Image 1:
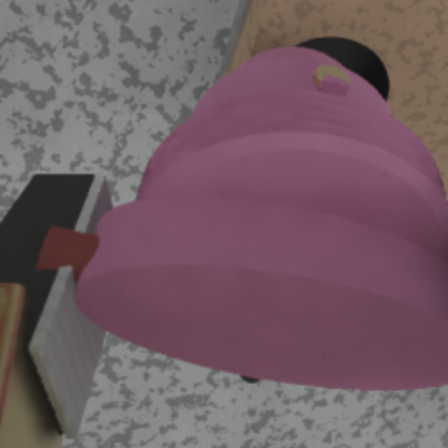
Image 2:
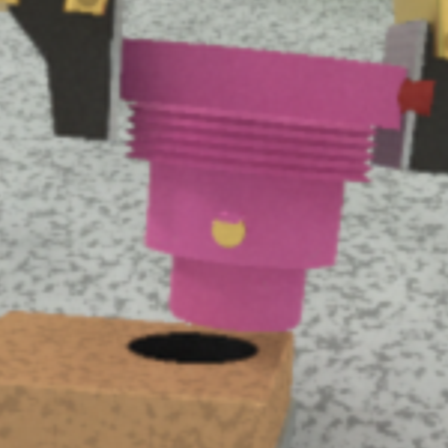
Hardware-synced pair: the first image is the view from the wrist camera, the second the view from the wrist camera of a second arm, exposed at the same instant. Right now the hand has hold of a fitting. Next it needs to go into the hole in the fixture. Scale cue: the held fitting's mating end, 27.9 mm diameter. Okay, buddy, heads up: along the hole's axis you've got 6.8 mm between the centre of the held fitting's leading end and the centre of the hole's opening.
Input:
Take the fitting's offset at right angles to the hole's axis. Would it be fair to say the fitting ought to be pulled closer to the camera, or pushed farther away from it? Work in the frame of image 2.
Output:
pushed

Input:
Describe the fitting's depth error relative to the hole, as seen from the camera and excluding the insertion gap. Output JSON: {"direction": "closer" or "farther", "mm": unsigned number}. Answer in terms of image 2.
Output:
{"direction": "closer", "mm": 1.5}

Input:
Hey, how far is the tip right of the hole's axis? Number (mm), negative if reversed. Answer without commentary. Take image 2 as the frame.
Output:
8.6

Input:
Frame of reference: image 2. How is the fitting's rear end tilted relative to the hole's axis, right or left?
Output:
Right

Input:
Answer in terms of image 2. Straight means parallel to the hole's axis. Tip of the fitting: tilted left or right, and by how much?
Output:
Left by 3.0°

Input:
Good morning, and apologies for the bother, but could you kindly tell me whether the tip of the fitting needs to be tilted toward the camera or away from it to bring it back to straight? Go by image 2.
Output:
Away
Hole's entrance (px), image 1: (326,92)
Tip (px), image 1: (291,100)
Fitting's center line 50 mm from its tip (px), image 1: (292,319)
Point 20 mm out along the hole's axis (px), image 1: (338,150)
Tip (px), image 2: (234,318)
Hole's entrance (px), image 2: (193,347)
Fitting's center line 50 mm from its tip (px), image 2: (257,64)
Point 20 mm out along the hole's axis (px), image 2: (195,252)
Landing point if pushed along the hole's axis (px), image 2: (233,350)
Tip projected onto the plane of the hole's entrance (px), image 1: (289,82)
